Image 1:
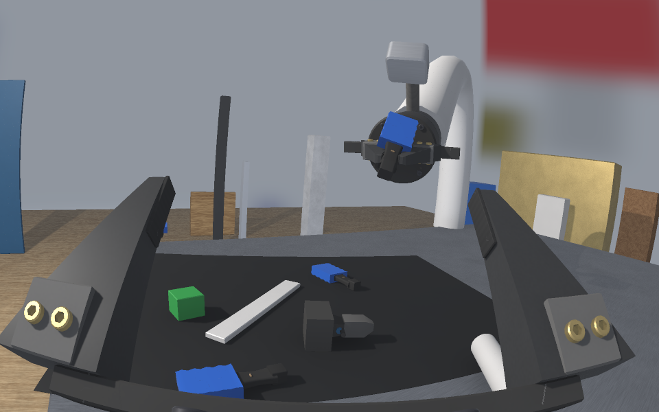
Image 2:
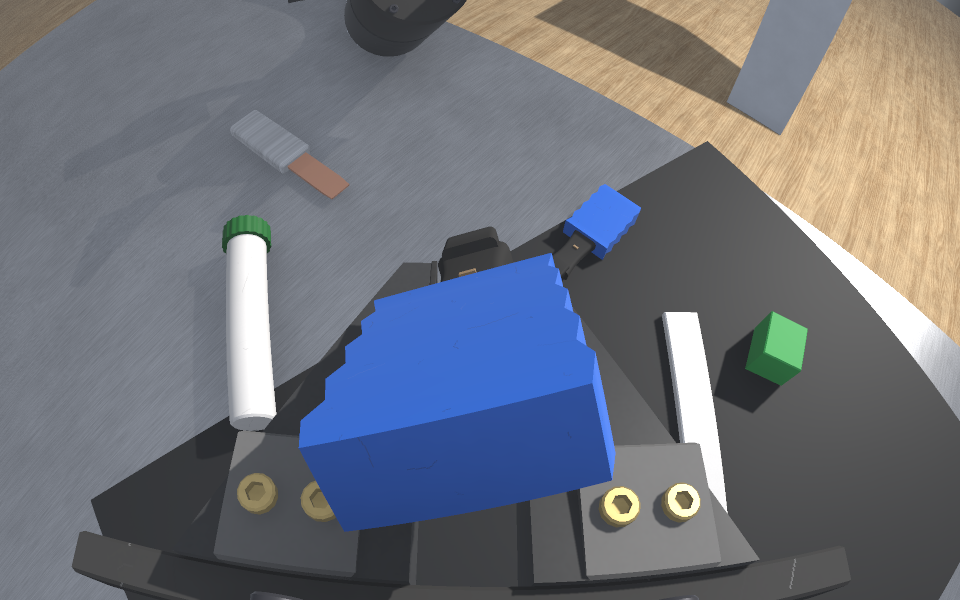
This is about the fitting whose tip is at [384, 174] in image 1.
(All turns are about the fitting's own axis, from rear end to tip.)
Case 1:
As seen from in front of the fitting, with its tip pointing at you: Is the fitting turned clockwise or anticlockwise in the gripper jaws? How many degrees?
19 degrees clockwise
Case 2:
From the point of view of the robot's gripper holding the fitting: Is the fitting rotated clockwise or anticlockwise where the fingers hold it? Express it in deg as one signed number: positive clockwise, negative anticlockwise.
-19
